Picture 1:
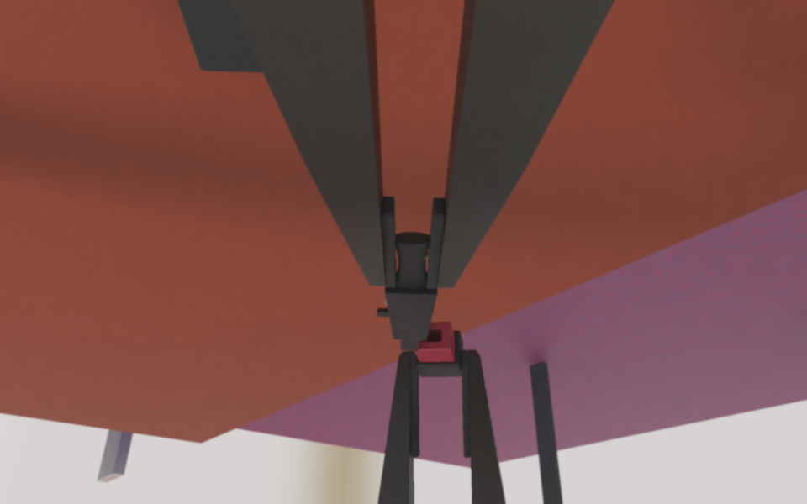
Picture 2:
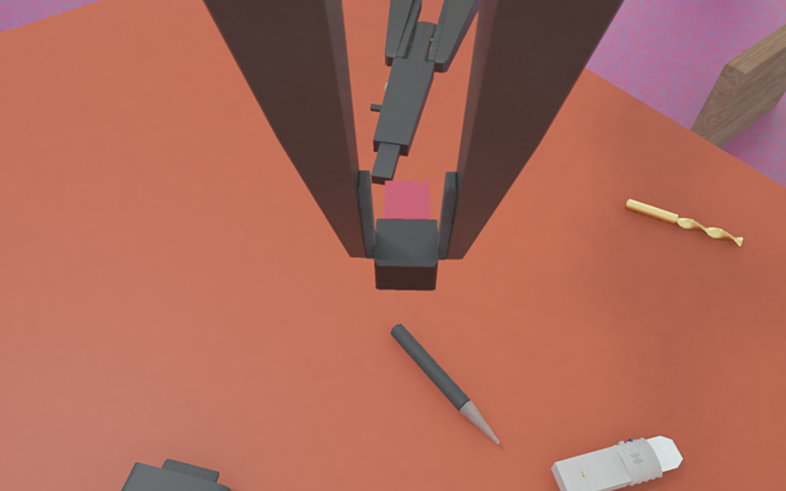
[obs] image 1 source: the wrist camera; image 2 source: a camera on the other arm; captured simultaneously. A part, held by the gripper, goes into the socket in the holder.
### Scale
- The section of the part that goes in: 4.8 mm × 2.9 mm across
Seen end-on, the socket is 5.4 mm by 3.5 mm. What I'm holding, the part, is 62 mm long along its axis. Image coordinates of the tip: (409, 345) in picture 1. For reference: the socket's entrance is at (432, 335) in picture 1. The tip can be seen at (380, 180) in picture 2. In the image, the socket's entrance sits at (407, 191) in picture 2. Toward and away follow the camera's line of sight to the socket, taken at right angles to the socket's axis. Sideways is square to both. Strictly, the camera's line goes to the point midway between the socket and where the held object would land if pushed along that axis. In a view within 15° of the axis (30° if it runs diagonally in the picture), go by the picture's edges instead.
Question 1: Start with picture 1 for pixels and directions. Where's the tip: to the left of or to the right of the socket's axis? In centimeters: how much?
Left, 0.7 cm

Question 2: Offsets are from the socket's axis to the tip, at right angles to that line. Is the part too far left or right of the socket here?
left

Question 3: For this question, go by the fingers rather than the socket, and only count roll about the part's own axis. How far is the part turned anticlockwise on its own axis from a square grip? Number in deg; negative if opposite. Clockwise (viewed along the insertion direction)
0.0
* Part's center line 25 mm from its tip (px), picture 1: (410, 312)
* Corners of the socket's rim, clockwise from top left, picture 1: (422, 329), (441, 329), (441, 341), (422, 342)
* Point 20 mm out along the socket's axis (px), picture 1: (421, 310)
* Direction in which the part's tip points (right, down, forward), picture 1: [0.00, 0.45, 0.89]
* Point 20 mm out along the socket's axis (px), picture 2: (408, 131)
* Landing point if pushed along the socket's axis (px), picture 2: (380, 182)
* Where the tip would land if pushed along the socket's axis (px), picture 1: (410, 346)
